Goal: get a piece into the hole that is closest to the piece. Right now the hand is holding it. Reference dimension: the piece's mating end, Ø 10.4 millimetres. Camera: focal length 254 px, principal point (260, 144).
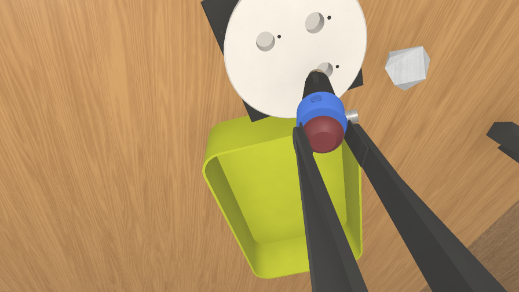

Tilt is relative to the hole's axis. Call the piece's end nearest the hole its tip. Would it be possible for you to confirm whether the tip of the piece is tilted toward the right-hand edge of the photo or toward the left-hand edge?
It is tilted toward the right-hand edge.
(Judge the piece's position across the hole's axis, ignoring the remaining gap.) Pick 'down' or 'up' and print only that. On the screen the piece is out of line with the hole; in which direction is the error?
down
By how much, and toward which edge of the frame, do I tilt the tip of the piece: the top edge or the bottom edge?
3° toward the bottom edge
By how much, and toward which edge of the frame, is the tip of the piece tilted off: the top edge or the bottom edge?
3° toward the top edge
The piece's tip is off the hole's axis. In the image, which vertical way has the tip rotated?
Up
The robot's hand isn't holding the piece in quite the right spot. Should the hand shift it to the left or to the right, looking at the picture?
It should shift it to the right.
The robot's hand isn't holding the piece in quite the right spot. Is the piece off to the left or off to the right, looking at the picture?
It's off to the left.
